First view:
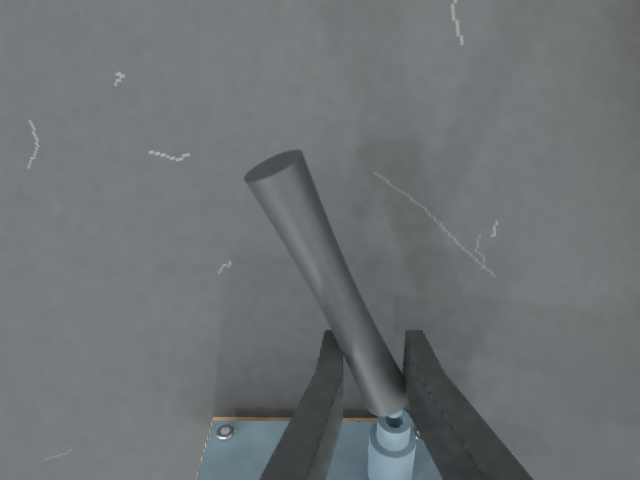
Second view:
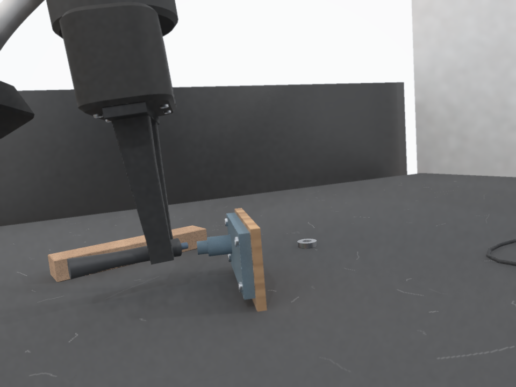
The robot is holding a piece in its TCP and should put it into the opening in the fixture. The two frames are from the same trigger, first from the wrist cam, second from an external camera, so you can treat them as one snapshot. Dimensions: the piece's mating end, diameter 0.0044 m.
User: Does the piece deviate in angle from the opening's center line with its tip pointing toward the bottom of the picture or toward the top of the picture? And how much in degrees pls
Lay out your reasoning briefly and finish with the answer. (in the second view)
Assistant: Tip at [187, 245]
50 mm back along its center line: [109, 260]
If it were straight, that would be at [109, 254]
The difference has a component of 6.4 px toward the bottom of the picture
At about 1.6 px/mm, that's 6.4 / 1.6 = 4.0 mm
Its rear end leans asin(4.0 / 50) = 5° that way, so its tip points toward the top of the picture
Answer: Up, 5°
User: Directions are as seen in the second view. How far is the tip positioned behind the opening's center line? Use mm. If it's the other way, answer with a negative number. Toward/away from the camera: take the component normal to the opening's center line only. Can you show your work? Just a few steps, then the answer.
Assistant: The second view: tip at [187, 245], opening at [197, 248]
The first view: tip at [395, 411], opening at [394, 419]
Let g be the gap along the axis, d the offset away from the second view's camera, and s the offset downward in the second view
s ≈ -2.6 mm
In the second view it looks 6.5 mm out along the axis: 1.0 g = 6.5
In the first view it looks 0.0 mm across the axis (right is positive): 0.91 d - 0.41 s = 0.0
Solving: g = 6.5 mm, d = -1.2 mm
Answer: -1.2
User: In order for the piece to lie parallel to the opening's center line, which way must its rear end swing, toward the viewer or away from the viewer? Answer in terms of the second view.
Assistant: Away
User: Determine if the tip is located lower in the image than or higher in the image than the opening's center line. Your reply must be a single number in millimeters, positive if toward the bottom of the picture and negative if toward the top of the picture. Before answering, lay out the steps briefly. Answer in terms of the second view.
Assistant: Tip at [187, 245], opening at [197, 248]
Gap along the axis ≈ 6.5 mm
Pushed straight in, it lands at [196, 244]
Its miss has a component of 3.9 px toward the top of the picture
Scale that way ≈ 1.49 px/mm
Offset = 3.9 / 1.49 = 2.6 mm
Answer: -2.6
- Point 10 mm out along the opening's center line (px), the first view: [396, 393]
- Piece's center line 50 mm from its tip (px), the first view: [319, 259]
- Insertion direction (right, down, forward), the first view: [0.02, 0.88, 0.48]
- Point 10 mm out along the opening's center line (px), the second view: [182, 249]
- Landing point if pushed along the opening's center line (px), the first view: [393, 428]
